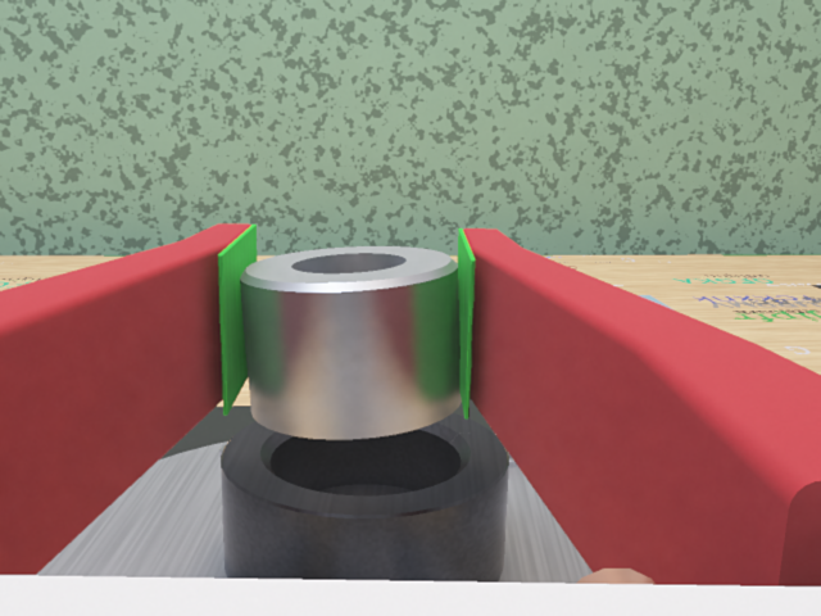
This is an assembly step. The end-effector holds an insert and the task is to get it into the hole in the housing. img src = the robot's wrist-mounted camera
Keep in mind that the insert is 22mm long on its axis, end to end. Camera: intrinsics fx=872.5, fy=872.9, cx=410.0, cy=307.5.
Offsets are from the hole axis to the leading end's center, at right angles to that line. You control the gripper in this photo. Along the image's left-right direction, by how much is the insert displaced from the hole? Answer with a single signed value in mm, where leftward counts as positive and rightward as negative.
+2 mm

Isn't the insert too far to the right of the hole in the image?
No

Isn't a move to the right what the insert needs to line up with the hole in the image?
Yes

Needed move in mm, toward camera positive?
-13 mm

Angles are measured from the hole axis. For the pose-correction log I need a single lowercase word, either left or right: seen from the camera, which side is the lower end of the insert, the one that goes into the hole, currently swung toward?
right

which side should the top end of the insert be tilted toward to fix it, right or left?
right
